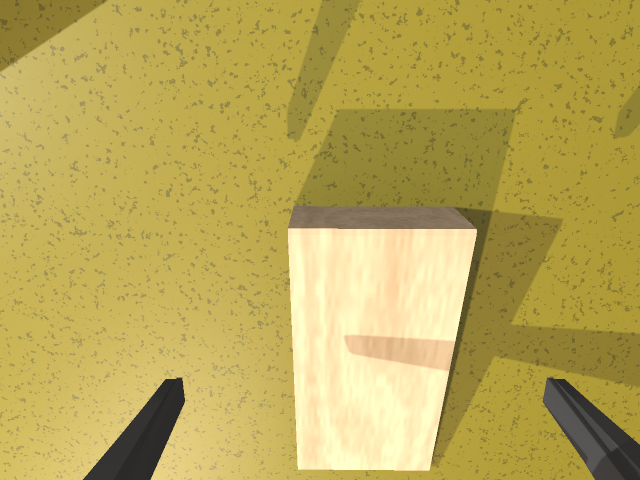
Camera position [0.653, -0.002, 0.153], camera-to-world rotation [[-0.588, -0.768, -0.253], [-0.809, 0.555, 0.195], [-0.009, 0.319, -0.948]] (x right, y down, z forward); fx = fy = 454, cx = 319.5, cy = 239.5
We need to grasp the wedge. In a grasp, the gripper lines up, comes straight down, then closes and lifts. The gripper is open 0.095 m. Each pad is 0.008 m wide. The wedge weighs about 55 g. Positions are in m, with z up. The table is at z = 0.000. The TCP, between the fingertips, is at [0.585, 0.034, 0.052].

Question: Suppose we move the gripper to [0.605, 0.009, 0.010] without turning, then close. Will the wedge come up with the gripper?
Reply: Yes
